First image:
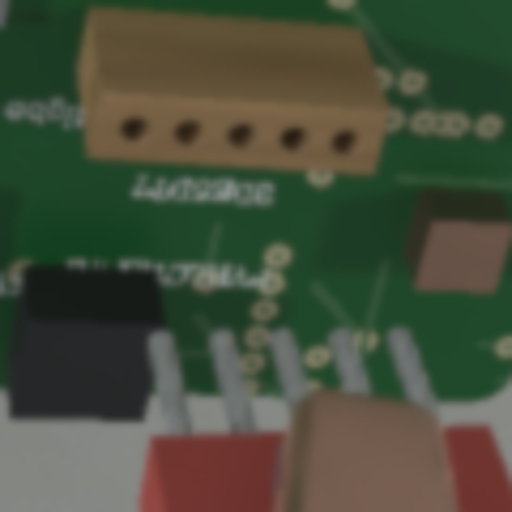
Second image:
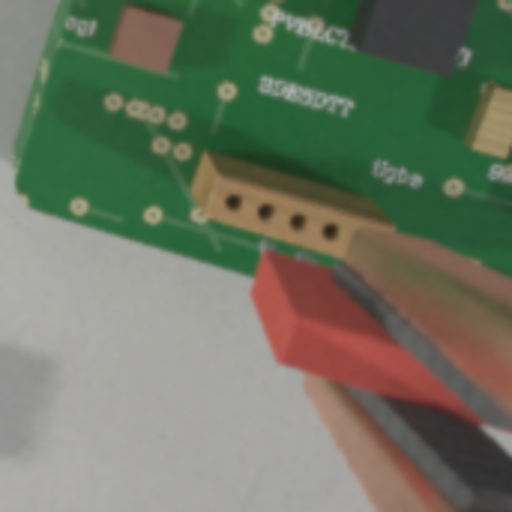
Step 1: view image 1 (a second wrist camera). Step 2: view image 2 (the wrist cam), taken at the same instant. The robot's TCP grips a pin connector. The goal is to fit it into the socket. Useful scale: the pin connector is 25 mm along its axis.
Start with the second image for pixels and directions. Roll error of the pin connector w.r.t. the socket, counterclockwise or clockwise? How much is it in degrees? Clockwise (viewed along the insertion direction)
Counterclockwise, 2 degrees
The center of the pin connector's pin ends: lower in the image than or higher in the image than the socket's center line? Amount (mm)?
Higher, 1.0 mm
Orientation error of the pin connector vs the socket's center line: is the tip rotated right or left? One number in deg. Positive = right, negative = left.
2
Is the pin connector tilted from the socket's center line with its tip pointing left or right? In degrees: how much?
Right, 2 degrees
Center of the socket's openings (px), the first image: [241, 138]
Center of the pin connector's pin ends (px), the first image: [281, 338]
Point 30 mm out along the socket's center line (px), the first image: [325, 500]
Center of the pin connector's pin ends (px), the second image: [341, 267]
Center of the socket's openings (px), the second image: [299, 222]
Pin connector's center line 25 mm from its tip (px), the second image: [406, 373]
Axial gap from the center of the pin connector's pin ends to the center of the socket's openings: 17.2 mm
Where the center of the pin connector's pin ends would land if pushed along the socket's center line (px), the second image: [302, 213]
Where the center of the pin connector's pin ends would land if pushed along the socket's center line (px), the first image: [238, 151]
